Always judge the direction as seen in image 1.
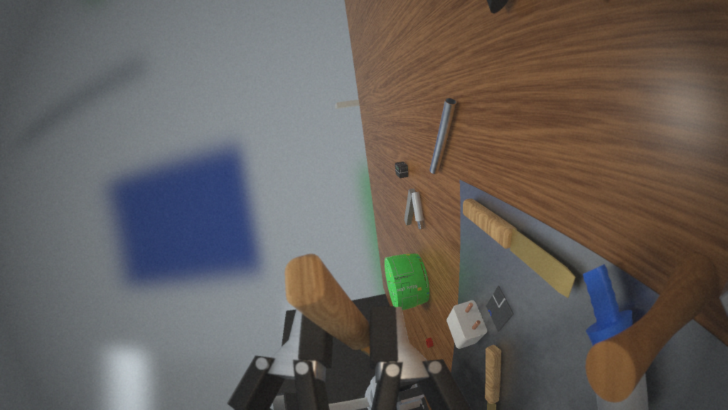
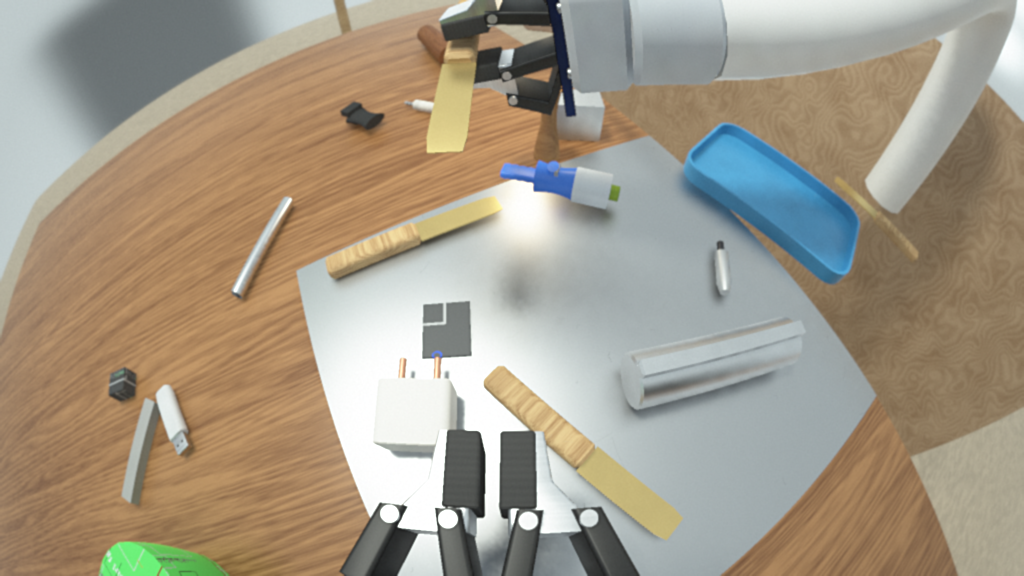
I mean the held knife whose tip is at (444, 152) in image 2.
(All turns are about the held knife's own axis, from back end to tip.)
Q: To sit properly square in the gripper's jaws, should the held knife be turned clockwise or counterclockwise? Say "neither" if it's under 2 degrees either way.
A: Clockwise
